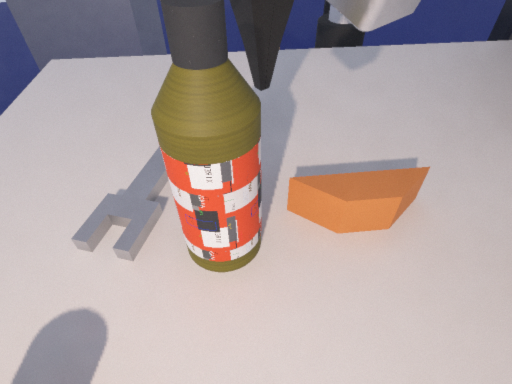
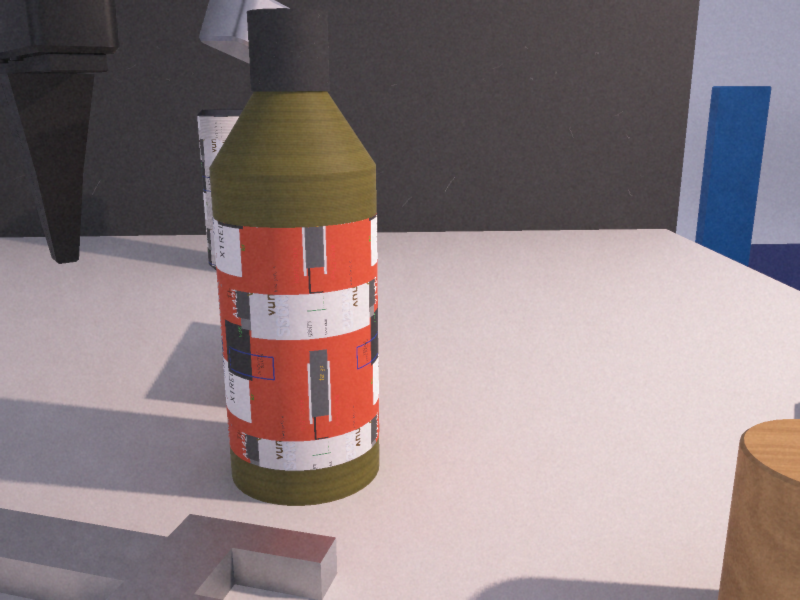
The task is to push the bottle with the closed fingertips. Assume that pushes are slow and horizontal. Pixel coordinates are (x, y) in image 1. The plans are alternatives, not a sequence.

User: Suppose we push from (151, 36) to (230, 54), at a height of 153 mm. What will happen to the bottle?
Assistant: It starts to tip over.

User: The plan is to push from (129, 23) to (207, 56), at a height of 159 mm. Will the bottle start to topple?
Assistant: Yes
